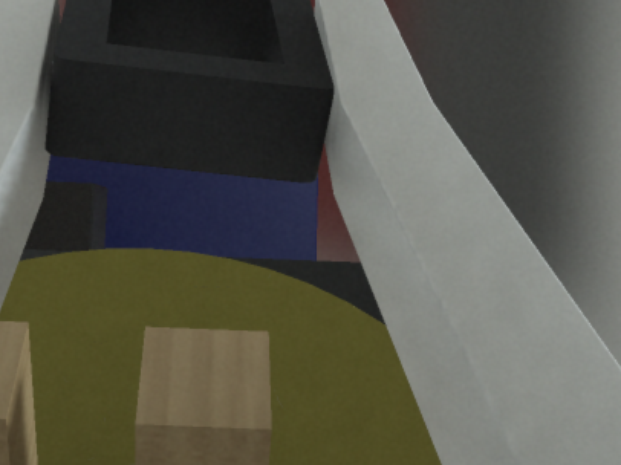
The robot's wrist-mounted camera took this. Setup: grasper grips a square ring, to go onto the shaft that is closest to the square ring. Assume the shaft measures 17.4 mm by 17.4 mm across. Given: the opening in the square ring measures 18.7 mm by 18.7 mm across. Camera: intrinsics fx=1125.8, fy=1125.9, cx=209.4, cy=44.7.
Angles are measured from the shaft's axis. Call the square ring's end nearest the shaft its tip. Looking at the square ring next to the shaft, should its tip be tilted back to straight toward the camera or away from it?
Its tip should be tilted back away from the camera.
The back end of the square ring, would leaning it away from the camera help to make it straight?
No
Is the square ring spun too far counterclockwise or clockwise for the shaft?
Counterclockwise
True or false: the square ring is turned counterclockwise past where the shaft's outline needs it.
True
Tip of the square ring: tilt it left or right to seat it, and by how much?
Right by 6°
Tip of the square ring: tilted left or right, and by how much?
Left by 6°
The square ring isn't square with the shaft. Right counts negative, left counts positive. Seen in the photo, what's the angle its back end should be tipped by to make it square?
6°
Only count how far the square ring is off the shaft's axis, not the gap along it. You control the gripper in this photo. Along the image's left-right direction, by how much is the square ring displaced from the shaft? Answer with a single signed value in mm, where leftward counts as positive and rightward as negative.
+4.0 mm
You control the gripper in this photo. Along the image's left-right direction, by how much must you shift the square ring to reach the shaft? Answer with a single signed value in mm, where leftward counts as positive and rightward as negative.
-4.0 mm
